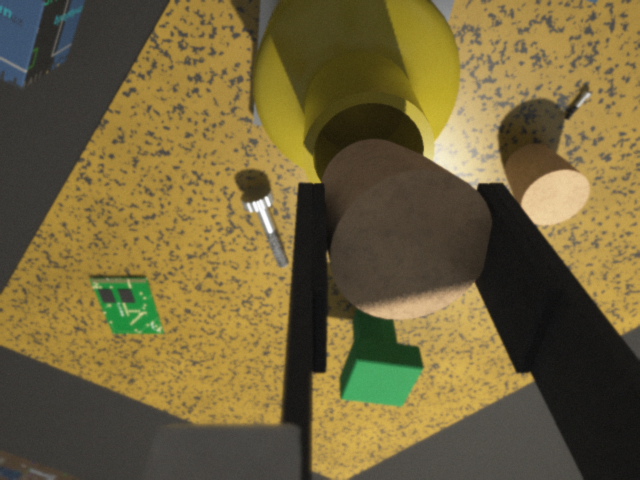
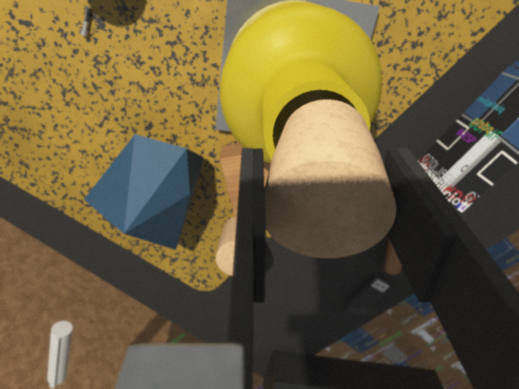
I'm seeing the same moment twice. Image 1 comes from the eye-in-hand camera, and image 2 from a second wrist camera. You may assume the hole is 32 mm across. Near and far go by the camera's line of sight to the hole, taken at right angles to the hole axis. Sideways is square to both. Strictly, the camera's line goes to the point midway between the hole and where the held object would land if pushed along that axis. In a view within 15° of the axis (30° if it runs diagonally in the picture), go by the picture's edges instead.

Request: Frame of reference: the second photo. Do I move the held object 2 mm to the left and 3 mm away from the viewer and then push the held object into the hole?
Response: No. Swing the held object's back end 12° to the right and 7° toward the viewer, pivoting on its leading end. Then make that move, and guide it straight in.
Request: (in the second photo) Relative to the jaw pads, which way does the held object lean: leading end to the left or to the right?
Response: right
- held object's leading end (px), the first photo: [369, 189]
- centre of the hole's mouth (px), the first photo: [368, 156]
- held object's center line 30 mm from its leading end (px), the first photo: [403, 237]
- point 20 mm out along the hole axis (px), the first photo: [375, 193]
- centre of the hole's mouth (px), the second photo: [316, 134]
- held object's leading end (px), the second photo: [324, 138]
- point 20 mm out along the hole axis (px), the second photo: [326, 156]
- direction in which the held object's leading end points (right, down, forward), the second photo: [0.13, -0.65, 0.75]
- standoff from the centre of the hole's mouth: 13 mm
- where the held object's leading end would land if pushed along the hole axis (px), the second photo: [318, 125]
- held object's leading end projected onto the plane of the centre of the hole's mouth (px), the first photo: [366, 166]
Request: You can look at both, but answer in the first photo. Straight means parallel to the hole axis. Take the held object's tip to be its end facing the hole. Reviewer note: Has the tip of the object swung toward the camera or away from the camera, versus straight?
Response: The tip has swung 9° away from the camera.
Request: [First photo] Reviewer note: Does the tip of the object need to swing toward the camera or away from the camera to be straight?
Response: The tip needs to swing 9° toward the camera.
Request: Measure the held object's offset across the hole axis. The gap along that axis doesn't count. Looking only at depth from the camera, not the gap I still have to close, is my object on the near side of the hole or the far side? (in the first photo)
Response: It's on the far side.
